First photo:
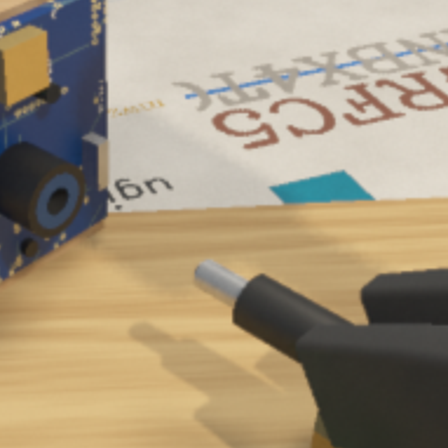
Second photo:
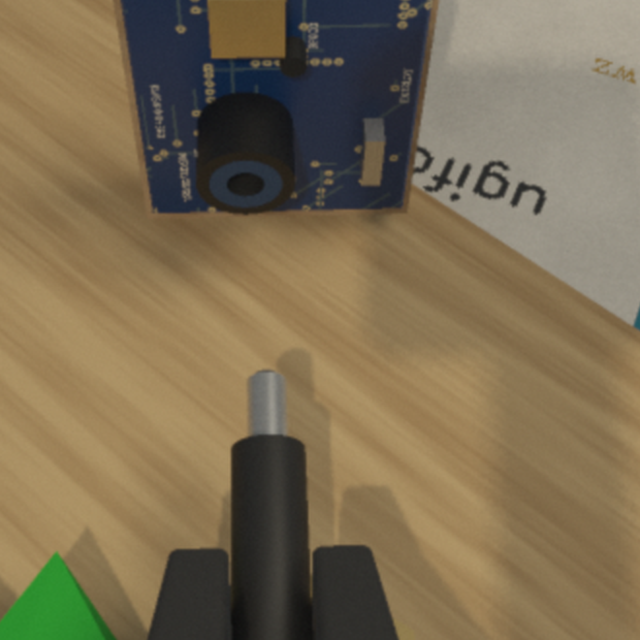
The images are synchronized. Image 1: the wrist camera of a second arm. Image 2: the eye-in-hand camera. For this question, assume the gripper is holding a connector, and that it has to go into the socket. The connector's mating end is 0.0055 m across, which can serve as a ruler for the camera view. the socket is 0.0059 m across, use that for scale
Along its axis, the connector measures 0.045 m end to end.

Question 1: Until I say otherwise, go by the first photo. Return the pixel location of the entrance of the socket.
[57, 201]

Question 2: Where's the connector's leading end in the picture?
[200, 271]

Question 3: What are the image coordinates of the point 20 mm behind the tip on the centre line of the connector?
[293, 325]

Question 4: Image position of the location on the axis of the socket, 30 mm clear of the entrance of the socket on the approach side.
[178, 265]

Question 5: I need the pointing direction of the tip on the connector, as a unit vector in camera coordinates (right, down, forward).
[-0.71, -0.45, 0.54]

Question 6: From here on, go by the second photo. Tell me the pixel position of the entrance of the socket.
[245, 184]

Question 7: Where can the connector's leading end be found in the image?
[266, 375]

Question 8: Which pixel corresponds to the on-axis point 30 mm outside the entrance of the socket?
[247, 353]

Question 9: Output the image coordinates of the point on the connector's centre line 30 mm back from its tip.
[271, 590]

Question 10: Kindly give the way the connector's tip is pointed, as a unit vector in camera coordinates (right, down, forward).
[-0.02, -0.86, 0.52]

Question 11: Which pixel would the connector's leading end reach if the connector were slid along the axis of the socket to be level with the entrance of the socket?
[262, 188]

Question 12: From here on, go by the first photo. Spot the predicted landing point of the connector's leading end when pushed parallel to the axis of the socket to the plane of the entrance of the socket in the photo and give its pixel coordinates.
[67, 200]

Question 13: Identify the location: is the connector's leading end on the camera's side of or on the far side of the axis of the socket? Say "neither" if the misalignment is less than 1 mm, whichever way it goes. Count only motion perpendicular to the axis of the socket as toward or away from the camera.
far side

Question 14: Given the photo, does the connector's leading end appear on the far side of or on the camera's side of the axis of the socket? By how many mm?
far side, 2.7 mm

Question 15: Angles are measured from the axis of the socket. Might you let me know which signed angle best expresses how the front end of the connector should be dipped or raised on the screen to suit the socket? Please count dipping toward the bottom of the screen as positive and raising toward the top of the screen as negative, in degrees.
+2°

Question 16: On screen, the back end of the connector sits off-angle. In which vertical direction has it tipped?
Down

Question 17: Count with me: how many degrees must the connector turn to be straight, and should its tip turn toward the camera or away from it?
2 degrees, away from the camera.

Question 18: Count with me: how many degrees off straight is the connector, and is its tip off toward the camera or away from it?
2 degrees, toward the camera.
